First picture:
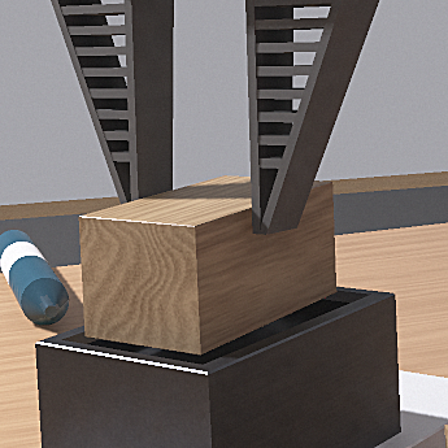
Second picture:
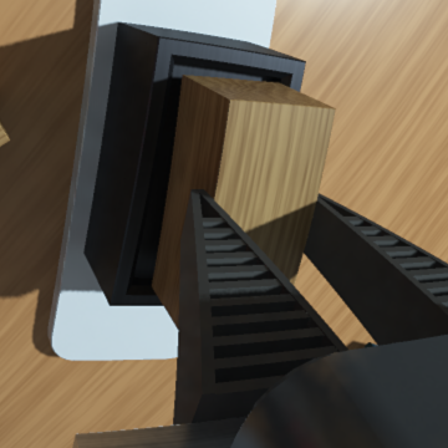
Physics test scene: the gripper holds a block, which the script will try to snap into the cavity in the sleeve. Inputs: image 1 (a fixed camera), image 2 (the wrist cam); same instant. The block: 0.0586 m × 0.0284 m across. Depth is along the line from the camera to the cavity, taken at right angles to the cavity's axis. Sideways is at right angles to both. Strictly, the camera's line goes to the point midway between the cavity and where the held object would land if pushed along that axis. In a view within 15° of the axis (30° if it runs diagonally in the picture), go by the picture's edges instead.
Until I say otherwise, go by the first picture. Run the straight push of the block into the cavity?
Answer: No. Twist the block 3° clockwise, as seen from its rear end. Then guide it straight in.
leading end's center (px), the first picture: [216, 314]
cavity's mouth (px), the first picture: [222, 316]
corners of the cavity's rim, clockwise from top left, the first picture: [74, 338], [239, 280], [359, 295], [200, 360]
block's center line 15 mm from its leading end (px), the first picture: [213, 246]
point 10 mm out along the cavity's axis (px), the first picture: [219, 271]
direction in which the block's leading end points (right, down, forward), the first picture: [0.06, 0.99, 0.08]
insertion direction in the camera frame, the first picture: [0.06, 1.00, 0.08]
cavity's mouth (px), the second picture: [211, 187]
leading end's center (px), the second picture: [216, 187]
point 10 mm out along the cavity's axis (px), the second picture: [227, 202]
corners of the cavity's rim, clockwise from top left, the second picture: [177, 63], [285, 79], [233, 289], [133, 289]
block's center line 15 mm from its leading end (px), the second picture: [241, 210]
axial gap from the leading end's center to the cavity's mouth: 0 mm
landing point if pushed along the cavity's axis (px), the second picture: [215, 187]
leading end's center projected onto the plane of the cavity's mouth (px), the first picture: [216, 315]

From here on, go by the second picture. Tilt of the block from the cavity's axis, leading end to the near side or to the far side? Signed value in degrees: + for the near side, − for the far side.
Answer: -1
